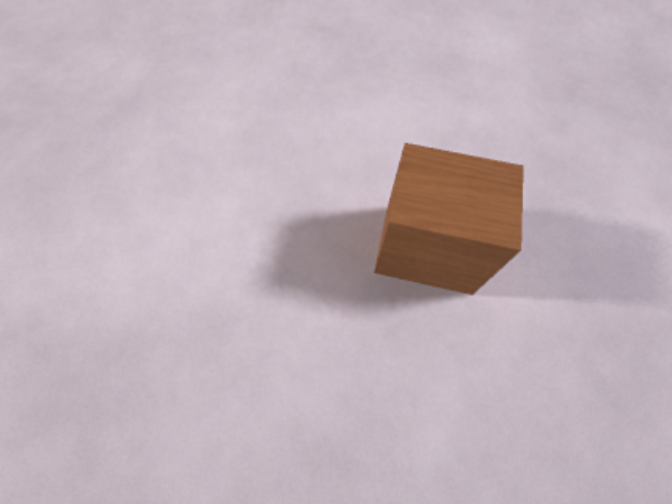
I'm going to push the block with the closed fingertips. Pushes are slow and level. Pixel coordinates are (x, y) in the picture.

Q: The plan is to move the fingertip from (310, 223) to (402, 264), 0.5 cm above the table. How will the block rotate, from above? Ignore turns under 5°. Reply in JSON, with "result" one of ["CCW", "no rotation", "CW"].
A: {"result": "CCW"}
